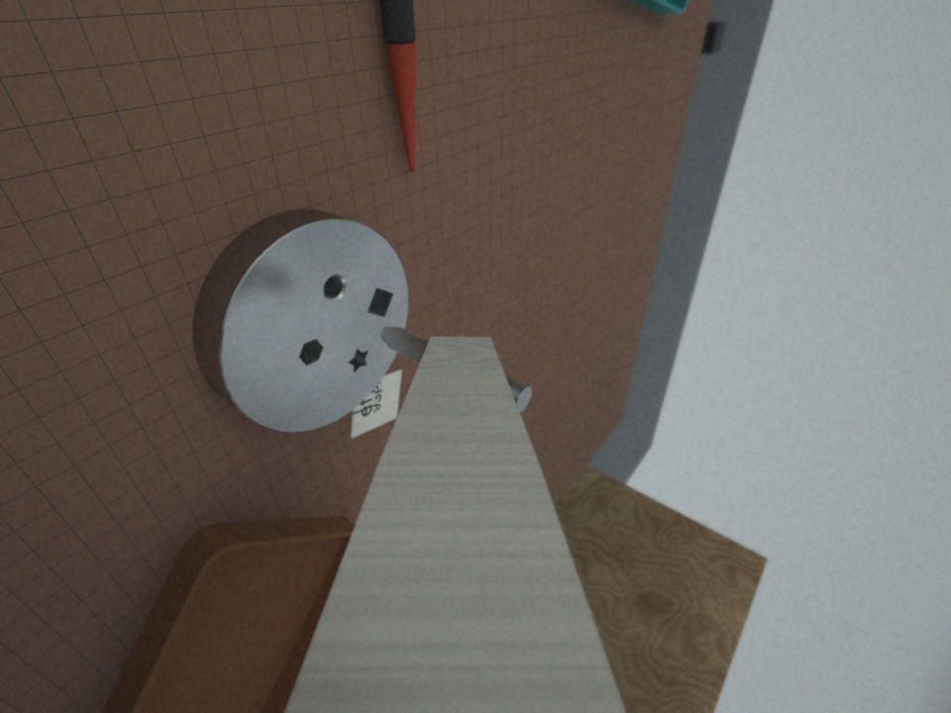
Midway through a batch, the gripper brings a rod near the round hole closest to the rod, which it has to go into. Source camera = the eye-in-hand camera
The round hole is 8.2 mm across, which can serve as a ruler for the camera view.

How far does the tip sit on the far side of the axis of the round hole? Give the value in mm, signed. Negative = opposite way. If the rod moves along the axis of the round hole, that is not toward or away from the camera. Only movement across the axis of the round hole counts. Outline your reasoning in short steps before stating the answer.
Tip at [386, 333], round hole at [334, 288]
Gap along the axis ≈ 27.9 mm
Pushed straight in, it lands at [330, 306]
Its miss has a component of 4.1 px farther from the camera
Scale that way ≈ 2.2 px/mm
Offset = 4.1 / 2.2 = 1.9 mm
So: 1.9
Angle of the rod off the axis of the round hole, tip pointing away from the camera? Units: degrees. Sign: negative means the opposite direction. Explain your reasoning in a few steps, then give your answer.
Tip at [386, 333]
50 mm back along its center line: [513, 394]
If it were straight, that would be at [513, 394]
The difference has a component of 0.0 px farther from the camera
At about 1.53 px/mm, that's 0.0 / 1.53 = 0.0 mm
Its rear end leans asin(0.0 / 50) = 0° that way
So: 0
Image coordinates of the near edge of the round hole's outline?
[326, 284]
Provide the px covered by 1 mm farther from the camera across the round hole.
2.2
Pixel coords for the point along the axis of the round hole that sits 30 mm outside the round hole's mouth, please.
[395, 315]
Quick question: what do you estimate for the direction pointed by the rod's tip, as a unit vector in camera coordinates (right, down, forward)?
[-0.79, -0.36, 0.50]
